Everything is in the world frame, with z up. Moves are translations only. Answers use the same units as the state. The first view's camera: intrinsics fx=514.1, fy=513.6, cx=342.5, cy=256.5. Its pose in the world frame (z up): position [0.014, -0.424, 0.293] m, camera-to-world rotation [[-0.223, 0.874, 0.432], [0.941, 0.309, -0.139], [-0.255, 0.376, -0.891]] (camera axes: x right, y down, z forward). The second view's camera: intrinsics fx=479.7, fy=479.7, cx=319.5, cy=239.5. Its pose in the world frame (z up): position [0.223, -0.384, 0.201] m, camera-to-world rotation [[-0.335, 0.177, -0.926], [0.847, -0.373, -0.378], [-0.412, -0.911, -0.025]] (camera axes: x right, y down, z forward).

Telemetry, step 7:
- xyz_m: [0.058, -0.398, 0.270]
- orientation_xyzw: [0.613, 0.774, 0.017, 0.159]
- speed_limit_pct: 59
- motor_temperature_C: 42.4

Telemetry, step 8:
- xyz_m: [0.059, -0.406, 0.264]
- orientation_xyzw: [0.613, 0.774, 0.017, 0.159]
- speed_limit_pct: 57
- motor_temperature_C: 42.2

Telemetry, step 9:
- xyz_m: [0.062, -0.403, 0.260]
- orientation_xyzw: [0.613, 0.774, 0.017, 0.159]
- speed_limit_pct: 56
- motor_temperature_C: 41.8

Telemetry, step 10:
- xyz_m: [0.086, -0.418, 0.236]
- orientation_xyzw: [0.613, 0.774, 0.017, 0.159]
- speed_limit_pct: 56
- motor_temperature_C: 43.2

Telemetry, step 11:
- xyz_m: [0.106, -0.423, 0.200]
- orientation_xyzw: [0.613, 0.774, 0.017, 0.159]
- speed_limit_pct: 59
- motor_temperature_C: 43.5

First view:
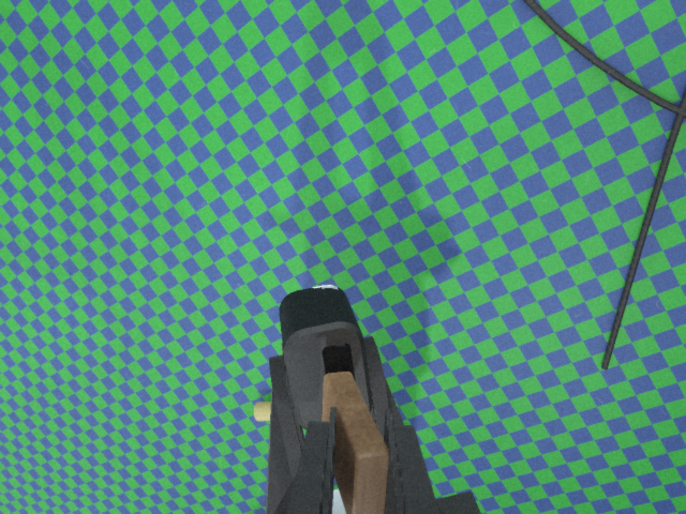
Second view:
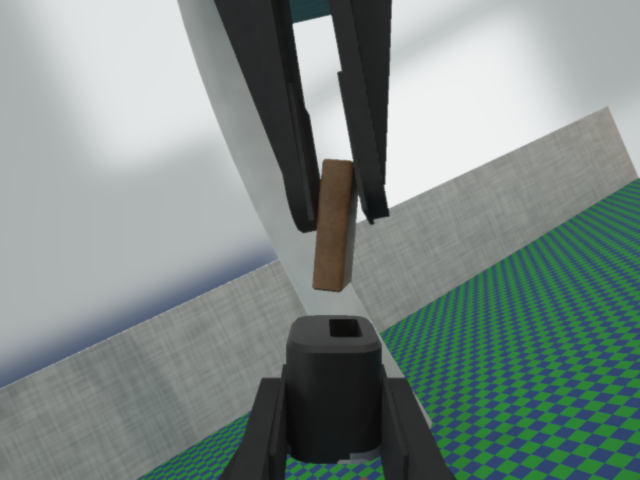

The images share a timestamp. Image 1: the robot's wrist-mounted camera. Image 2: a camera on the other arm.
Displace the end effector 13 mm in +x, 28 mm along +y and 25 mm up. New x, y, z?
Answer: [0.119, -0.395, 0.225]

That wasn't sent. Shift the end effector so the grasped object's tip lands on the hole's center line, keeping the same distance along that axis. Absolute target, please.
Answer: [0.104, -0.421, 0.199]

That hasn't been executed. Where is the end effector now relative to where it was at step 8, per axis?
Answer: [0.047, -0.017, -0.064]

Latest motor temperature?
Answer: 43.5 C
